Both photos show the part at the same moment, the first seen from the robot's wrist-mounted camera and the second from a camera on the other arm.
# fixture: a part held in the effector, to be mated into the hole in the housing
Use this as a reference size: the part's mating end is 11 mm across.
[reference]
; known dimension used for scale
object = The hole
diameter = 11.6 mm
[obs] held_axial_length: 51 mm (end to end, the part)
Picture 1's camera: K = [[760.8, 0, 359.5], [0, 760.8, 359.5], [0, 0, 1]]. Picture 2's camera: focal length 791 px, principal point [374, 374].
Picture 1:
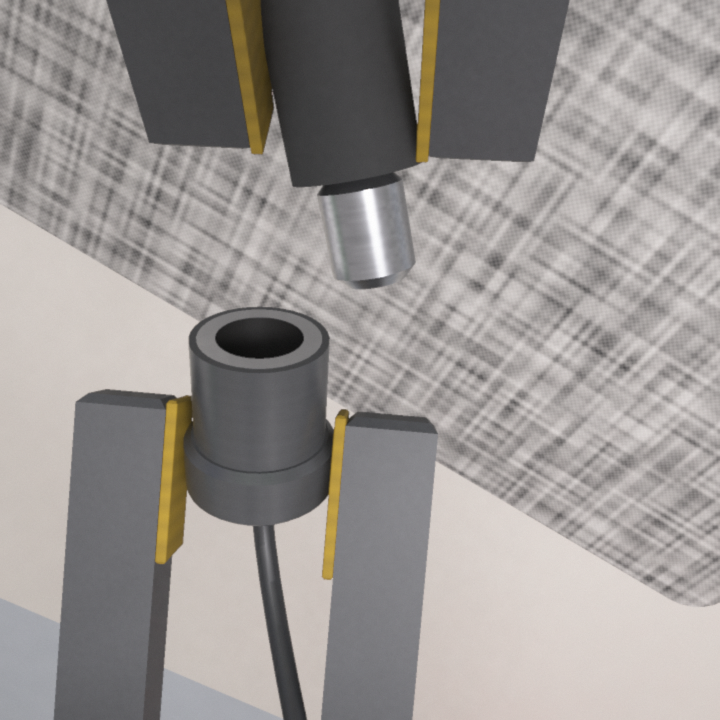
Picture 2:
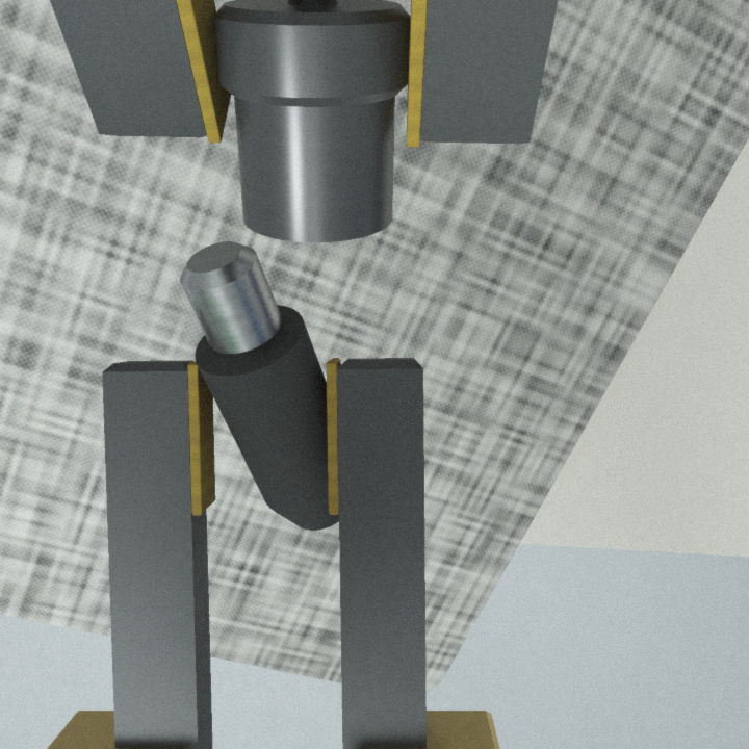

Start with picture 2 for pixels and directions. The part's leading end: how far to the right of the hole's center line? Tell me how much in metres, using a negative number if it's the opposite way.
-0.014

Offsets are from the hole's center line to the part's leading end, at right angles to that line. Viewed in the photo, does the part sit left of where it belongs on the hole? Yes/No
Yes

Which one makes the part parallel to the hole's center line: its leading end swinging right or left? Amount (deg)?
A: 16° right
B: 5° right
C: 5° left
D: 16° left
A

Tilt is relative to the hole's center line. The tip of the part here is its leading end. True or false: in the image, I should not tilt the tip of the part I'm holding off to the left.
True

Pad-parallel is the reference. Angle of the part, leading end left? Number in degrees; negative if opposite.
13

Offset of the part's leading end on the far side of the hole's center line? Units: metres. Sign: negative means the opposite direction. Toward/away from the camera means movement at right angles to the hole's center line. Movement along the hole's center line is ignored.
0.007

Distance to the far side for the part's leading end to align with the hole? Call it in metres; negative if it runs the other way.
-0.007

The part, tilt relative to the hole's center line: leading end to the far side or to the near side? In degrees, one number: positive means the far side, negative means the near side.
-7

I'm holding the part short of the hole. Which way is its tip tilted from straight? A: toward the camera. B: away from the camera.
A
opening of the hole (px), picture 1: [259, 337]
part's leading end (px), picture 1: [376, 280]
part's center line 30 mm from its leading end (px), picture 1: [332, 36]
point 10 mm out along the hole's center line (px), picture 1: [259, 266]
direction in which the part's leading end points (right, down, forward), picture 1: [0.18, 0.93, 0.32]
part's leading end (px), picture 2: [213, 256]
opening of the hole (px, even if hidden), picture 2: [318, 216]
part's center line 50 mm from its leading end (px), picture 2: [319, 502]
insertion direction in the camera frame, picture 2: [0.01, -0.87, -0.49]
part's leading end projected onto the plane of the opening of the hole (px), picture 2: [208, 202]
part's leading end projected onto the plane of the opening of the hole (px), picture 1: [372, 330]

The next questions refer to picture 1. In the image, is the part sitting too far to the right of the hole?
Yes

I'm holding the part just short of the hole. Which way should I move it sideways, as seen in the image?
Left.
